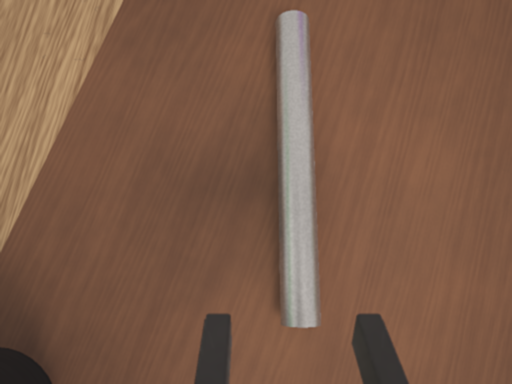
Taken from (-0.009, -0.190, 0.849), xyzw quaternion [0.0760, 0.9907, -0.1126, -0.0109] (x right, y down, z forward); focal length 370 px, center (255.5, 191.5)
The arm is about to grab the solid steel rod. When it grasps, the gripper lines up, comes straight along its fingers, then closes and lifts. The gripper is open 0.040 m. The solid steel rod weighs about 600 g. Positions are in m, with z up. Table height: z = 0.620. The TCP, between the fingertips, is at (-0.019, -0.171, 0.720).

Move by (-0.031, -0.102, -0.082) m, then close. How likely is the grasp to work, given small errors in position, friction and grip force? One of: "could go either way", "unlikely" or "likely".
could go either way

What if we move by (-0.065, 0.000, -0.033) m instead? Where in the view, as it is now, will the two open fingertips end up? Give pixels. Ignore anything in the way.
(389, 293) and (483, 293)

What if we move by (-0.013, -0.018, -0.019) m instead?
(260, 269) and (362, 270)

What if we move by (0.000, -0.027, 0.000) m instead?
(220, 246) and (336, 246)

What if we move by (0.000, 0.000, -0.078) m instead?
(240, 309) and (315, 309)
